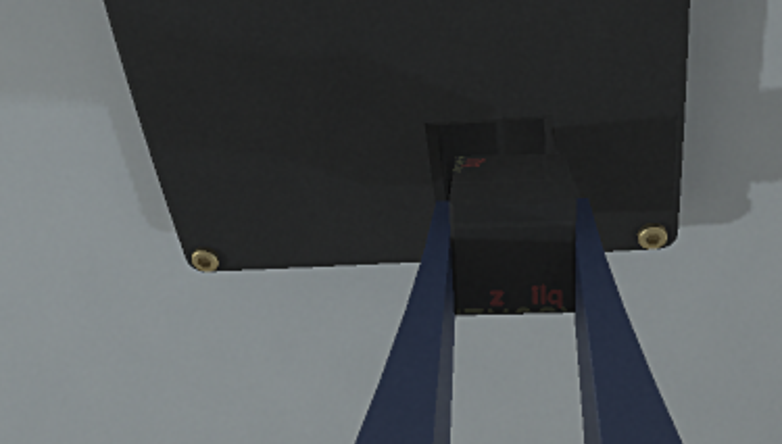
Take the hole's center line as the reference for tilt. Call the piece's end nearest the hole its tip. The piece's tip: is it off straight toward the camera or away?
Away, by 19°.
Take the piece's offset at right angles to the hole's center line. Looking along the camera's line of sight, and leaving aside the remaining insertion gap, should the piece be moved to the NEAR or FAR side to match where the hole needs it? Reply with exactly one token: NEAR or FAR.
FAR
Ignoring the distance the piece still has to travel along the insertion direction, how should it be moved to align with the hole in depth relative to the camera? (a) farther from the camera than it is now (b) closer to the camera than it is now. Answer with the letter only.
a
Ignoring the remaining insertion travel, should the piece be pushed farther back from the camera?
Yes.
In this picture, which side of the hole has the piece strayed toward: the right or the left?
It has strayed toward the right.
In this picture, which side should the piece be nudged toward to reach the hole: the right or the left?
It should be nudged toward the left.
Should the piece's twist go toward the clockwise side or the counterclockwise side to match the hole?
counterclockwise
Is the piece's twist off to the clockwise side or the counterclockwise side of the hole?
clockwise
